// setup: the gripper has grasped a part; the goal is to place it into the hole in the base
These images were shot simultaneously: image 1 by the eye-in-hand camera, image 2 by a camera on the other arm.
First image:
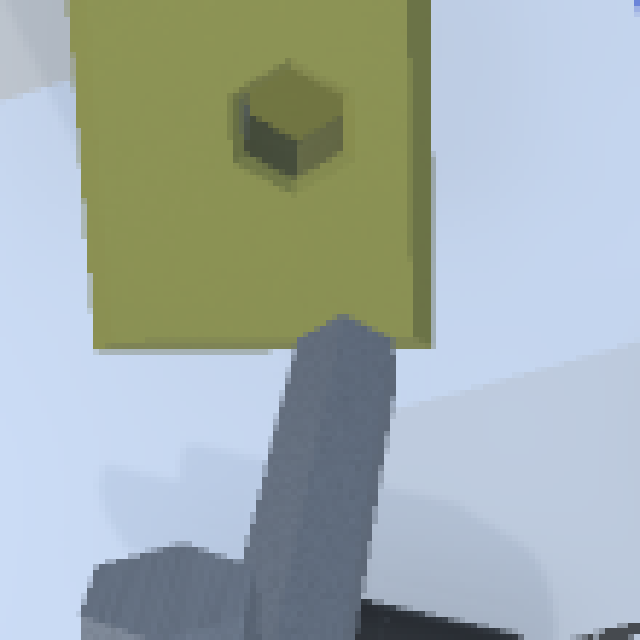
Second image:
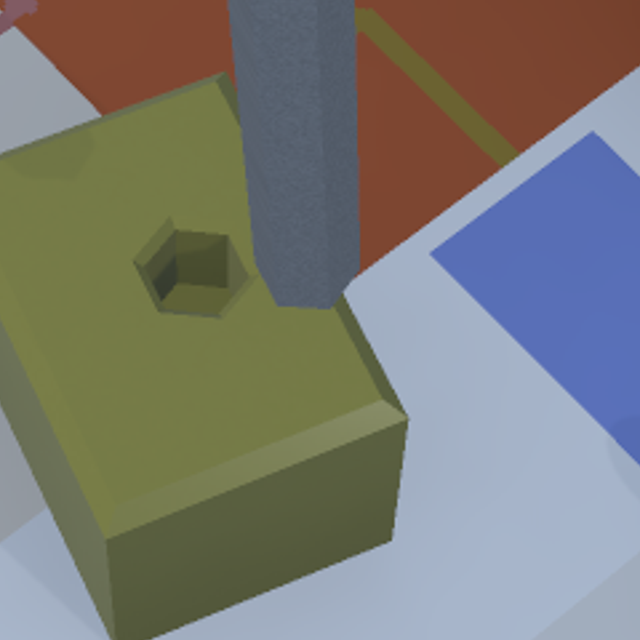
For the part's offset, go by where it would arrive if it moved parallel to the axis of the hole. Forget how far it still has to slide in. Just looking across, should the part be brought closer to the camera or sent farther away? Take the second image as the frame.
farther away
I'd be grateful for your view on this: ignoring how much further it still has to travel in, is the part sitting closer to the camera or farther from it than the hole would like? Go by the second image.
closer
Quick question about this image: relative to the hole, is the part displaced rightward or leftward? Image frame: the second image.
It's displaced rightward.
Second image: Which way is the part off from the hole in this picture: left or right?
right
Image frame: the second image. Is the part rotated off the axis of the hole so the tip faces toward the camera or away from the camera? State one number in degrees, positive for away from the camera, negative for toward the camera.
4
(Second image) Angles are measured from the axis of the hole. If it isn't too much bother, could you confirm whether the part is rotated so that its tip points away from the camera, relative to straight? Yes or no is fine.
Yes
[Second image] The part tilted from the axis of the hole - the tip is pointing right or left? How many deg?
Right, 3 deg
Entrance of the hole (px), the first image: x=292, y=128
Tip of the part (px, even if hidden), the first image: x=346, y=361
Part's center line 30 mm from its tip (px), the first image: x=308, y=552
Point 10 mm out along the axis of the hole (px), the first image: x=288, y=169
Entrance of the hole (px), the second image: x=196, y=266
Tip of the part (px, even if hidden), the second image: x=307, y=268
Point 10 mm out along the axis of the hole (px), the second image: x=195, y=208
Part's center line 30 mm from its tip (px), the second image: x=296, y=85
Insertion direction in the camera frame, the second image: [-0.05, 0.36, 0.93]
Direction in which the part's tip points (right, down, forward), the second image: [0.00, 0.30, 0.95]
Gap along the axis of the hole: 17.7 mm
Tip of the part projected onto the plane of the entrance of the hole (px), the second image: x=302, y=368
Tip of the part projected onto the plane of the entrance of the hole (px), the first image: x=349, y=276
